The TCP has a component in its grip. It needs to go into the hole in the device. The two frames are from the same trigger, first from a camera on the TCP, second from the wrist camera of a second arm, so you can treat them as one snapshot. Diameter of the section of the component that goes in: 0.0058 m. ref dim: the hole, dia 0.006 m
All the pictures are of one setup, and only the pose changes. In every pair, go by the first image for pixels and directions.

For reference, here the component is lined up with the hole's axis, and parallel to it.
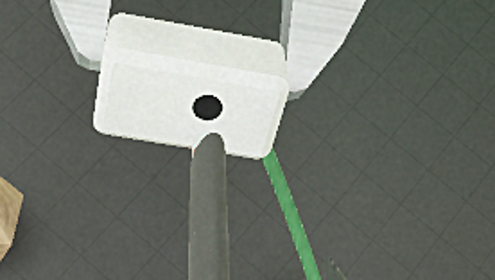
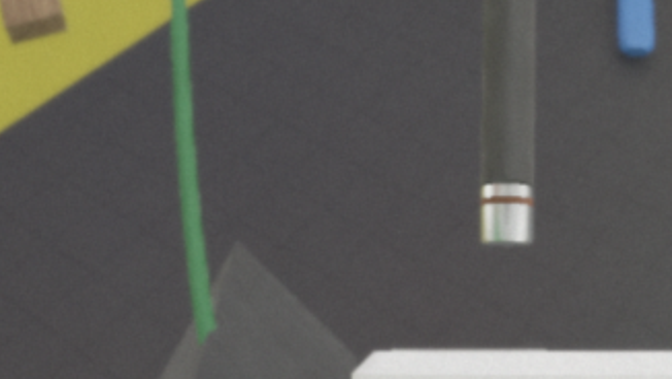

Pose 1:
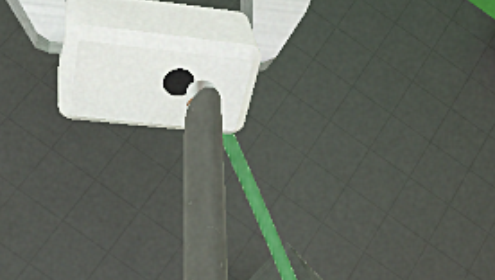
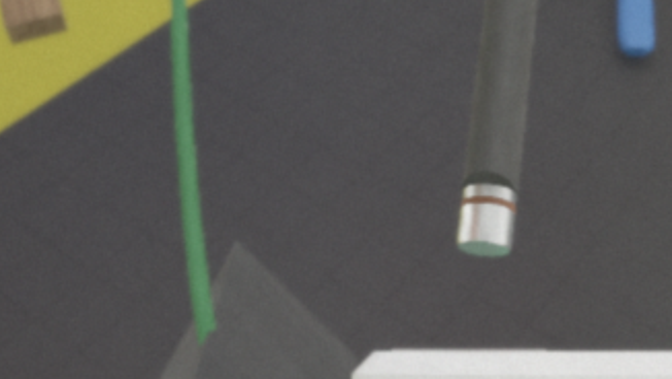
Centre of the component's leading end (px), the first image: (202, 91)
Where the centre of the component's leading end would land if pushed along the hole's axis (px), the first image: (194, 61)

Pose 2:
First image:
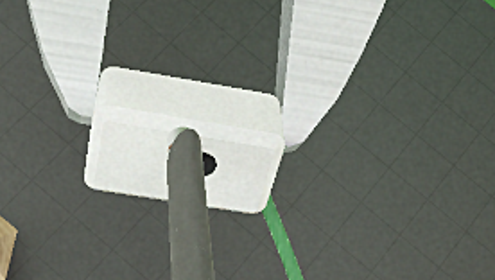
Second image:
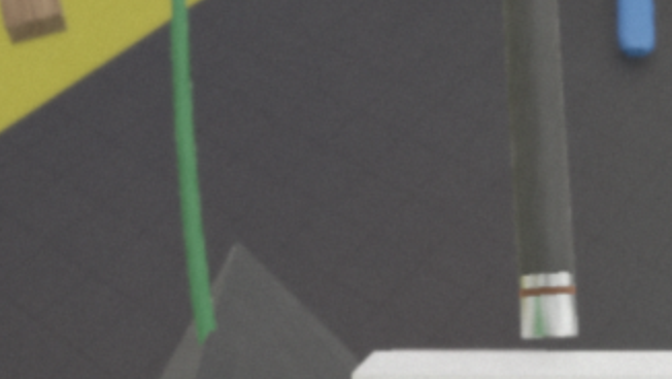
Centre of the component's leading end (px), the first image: (182, 138)
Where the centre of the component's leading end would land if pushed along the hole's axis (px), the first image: (182, 133)

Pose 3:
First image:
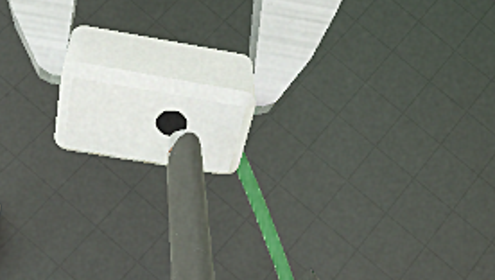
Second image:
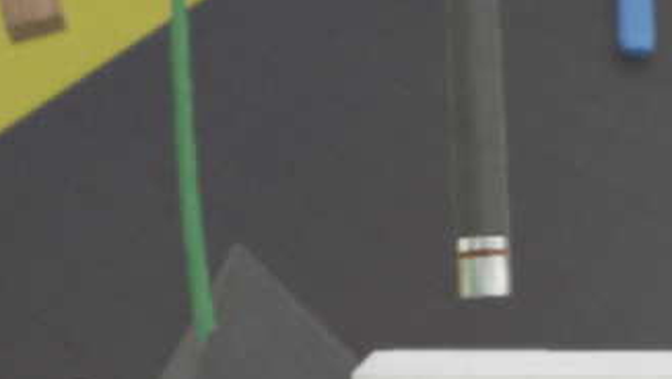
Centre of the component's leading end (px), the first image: (182, 142)
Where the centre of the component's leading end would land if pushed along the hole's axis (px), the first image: (183, 123)

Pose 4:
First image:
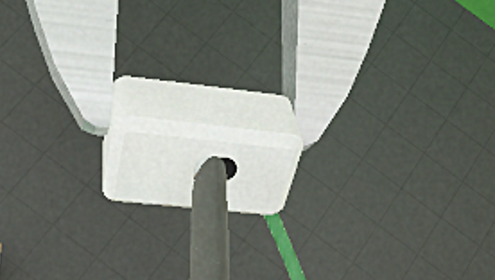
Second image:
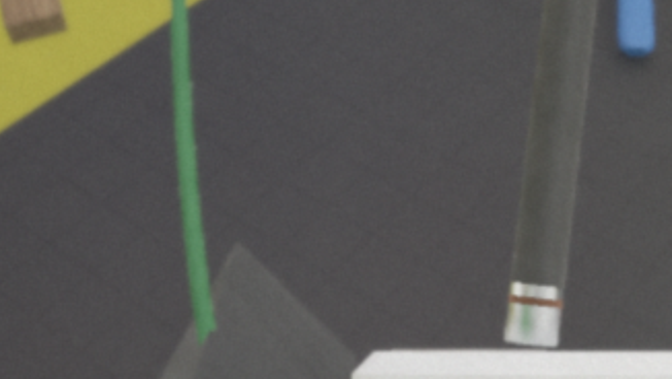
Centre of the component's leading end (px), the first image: (209, 168)
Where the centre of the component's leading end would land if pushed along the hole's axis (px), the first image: (208, 165)
